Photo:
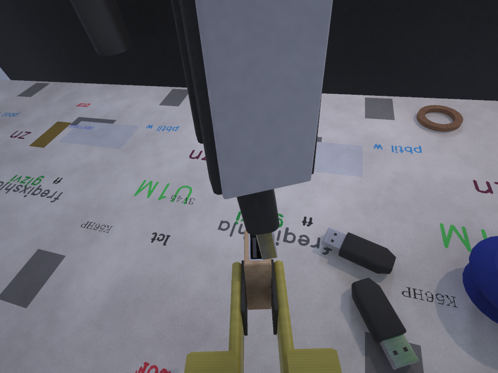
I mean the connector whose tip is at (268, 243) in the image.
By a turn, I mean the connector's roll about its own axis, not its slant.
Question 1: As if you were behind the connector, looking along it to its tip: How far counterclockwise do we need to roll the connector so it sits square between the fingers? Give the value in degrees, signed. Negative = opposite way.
15
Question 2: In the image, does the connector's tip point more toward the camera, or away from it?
away
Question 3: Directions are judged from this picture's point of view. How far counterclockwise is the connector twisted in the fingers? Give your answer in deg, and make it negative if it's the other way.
-15
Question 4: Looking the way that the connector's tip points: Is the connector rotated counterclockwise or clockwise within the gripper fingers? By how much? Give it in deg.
15° clockwise
